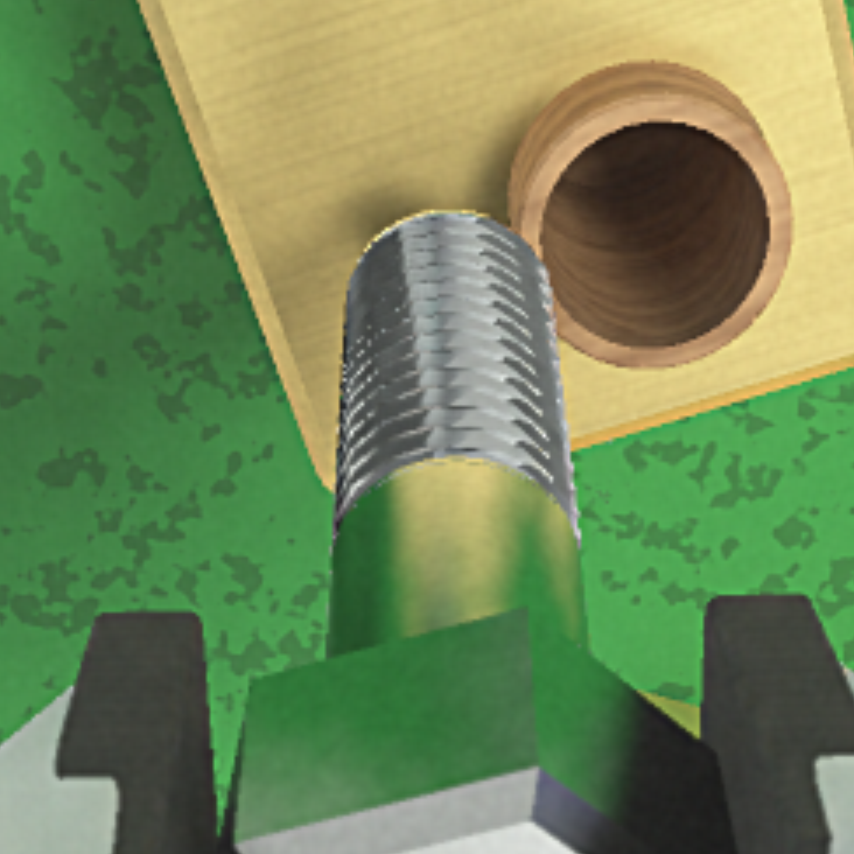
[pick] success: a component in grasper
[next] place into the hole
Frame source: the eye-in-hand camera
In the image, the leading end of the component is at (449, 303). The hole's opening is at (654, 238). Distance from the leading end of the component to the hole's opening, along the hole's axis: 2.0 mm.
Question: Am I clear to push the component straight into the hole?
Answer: Not yet. Swing the component's tail end 2° right and 7° toward the camera, pivoting on its tip. Shift the component 16 mm right and 1 mm toward the camera. Then guide it straight in.
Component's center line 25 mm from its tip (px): (453, 475)
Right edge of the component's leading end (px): (543, 285)
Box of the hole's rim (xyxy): [540, 121, 769, 348]
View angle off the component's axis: 26°
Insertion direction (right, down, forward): [-0.03, -0.54, 0.84]
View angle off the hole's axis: 19°
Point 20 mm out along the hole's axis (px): (685, 330)
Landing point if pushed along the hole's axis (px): (448, 295)
